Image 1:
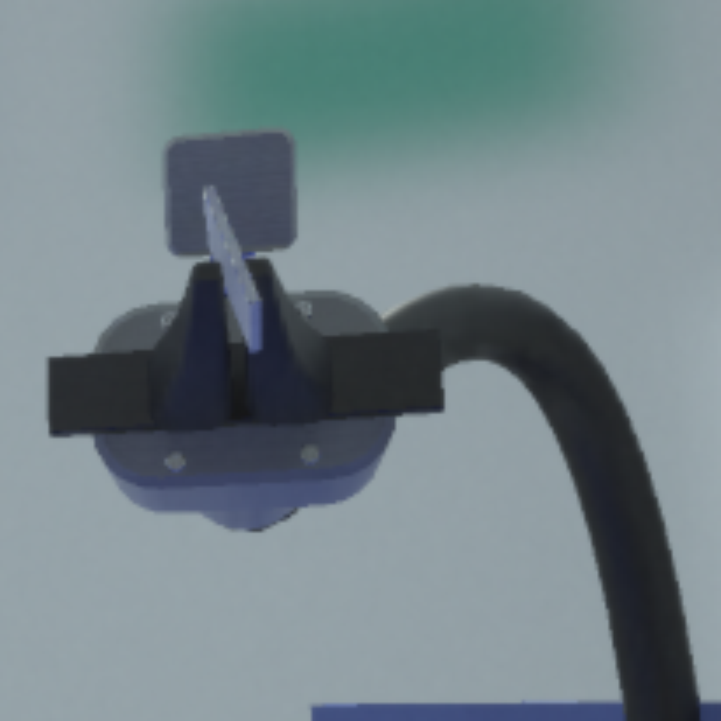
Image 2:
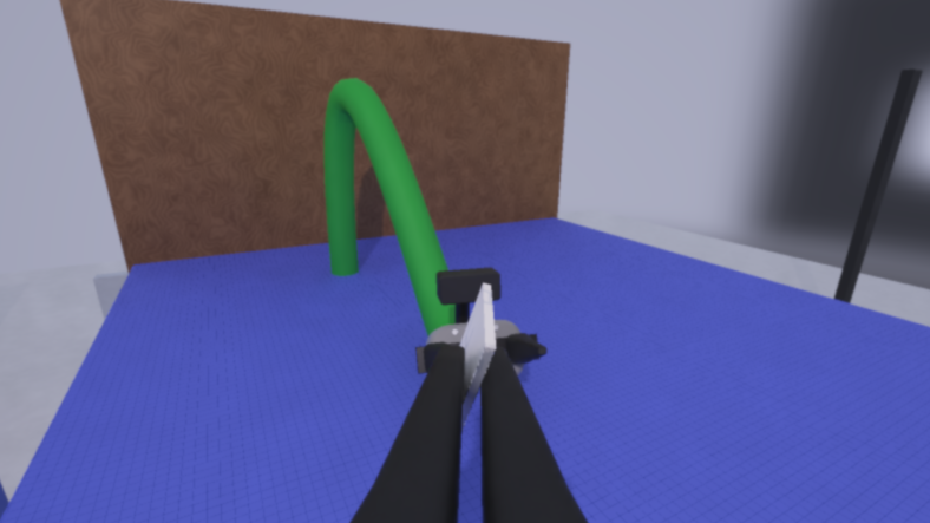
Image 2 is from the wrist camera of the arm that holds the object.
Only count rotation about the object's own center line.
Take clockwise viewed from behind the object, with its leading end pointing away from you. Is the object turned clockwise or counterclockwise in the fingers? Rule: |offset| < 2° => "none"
Clockwise
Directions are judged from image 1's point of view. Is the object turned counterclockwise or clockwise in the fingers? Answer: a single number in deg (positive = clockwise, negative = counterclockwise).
-18
